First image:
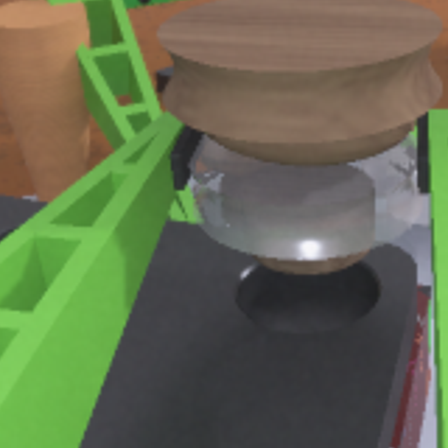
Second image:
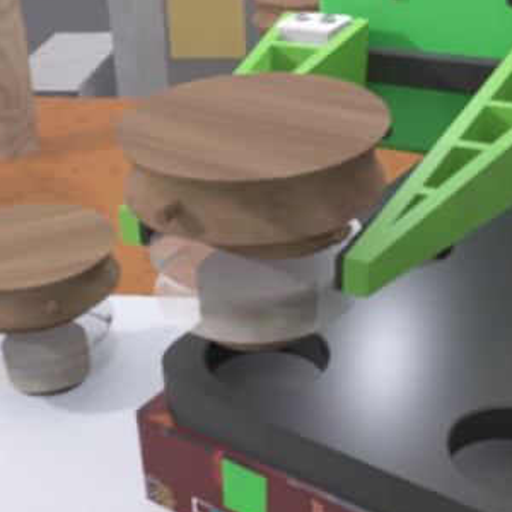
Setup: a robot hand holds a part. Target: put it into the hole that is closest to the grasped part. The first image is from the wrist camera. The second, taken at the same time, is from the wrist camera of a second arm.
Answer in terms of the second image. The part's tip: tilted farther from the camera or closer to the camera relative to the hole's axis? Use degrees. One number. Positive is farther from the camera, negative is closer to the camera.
2
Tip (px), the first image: [309, 241]
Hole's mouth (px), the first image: [307, 288]
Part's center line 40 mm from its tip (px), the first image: [300, 45]
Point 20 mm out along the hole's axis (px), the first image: [301, 201]
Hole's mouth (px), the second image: [266, 352]
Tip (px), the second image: [258, 318]
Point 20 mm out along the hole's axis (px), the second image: [265, 274]
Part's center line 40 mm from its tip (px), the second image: [251, 140]
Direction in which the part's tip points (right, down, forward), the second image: [0.08, 0.76, 0.64]
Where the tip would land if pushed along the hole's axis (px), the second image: [259, 356]
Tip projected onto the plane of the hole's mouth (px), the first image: [312, 283]
